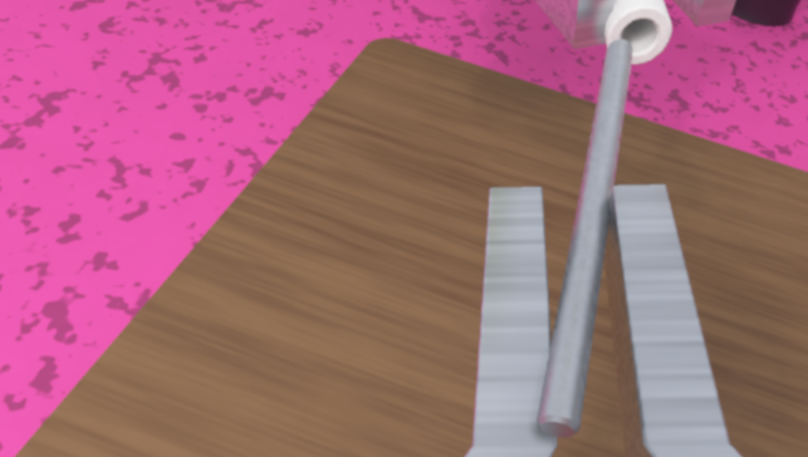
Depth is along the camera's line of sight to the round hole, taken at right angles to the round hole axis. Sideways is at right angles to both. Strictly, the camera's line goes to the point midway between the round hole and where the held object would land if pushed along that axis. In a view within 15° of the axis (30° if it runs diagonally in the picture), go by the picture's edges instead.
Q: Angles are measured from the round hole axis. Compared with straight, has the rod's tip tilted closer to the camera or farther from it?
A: Farther from the camera.

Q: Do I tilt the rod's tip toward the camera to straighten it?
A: Yes.

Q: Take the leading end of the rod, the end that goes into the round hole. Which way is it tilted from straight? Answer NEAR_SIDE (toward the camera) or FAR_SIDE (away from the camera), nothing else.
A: FAR_SIDE

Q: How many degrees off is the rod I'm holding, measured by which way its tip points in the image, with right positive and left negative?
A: 12°

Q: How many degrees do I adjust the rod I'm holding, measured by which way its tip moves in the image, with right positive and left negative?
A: -12°

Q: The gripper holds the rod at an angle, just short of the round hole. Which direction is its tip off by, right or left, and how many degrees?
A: Right, 12 degrees

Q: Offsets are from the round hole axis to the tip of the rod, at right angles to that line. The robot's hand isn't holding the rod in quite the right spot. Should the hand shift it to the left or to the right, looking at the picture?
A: It should shift it to the right.

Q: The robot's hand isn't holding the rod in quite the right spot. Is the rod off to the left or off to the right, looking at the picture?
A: It's off to the left.
